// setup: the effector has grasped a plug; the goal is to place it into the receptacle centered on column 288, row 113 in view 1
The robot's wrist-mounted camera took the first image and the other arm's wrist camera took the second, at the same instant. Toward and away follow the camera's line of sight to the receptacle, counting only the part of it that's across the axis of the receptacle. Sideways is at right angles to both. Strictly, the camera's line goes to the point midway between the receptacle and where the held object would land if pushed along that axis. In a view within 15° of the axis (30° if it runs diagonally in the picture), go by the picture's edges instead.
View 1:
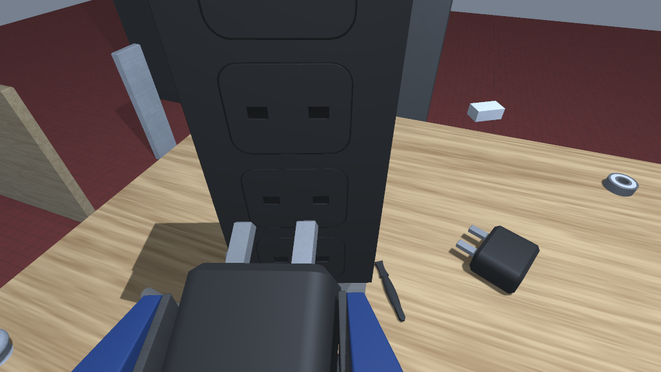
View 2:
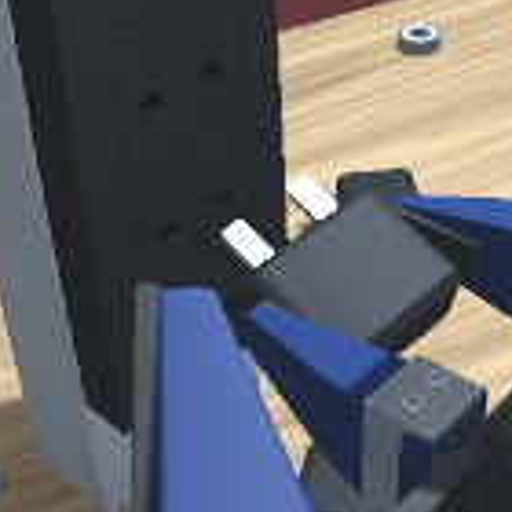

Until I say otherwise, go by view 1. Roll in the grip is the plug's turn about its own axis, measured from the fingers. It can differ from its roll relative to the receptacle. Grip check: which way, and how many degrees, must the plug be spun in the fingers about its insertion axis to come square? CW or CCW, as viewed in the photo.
CW 12.0°

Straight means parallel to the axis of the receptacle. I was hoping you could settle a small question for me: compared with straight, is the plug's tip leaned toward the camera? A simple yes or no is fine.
Yes

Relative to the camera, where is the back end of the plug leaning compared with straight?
Away from the camera

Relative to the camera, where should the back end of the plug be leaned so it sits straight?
Toward the camera

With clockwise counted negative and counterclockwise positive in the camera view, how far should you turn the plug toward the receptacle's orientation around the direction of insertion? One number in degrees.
-11.2°

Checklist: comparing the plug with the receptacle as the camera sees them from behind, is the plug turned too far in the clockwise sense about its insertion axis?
No

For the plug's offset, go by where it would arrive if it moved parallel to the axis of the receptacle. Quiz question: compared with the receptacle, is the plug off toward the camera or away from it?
Away from it

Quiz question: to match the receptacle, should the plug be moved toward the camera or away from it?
Toward it

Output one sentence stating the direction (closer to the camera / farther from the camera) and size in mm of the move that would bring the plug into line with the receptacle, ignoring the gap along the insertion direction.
Move it 23 mm closer to the camera.
